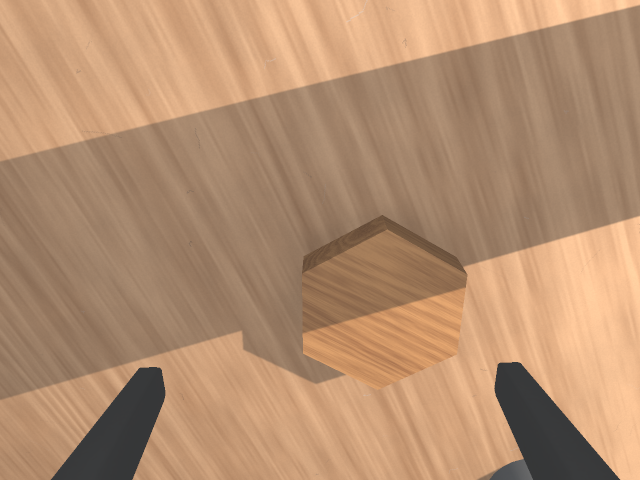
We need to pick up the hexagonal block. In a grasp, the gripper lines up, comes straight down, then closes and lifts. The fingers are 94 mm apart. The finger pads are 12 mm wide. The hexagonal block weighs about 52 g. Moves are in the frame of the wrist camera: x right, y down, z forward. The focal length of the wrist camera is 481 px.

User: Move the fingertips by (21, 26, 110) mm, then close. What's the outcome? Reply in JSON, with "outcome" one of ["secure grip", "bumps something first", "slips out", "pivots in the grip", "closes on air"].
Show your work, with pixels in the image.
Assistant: Open fingertips: (273, 369) and (458, 366)
Their height above the table: 7 mm
Way in: clear.
The fingers overlap it by 12 mm from their tips.
They meet a corner or a slope.
That's too steep for friction to hold.
Answer: {"outcome": "slips out"}
